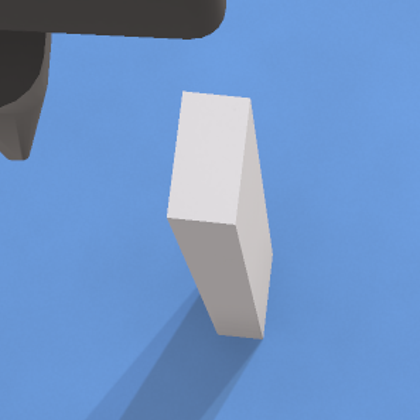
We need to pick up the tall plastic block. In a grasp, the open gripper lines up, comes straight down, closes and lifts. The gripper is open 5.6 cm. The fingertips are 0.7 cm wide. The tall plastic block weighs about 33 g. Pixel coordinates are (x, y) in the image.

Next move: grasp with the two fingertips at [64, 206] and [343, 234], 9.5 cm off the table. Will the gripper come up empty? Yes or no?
No
